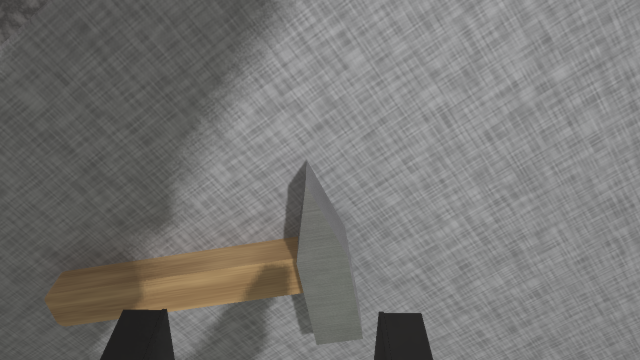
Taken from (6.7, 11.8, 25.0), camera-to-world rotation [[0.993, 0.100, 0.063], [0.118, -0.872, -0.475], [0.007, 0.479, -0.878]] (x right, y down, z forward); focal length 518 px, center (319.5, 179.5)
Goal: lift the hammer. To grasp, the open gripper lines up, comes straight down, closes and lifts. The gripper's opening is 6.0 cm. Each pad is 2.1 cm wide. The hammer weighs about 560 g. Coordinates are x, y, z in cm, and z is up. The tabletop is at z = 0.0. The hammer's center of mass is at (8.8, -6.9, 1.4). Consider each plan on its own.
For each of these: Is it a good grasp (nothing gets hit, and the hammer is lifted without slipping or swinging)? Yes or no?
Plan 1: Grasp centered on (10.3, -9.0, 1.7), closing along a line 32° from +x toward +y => Yes
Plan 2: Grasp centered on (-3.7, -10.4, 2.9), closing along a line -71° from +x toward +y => No
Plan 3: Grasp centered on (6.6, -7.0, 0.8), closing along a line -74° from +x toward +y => Yes
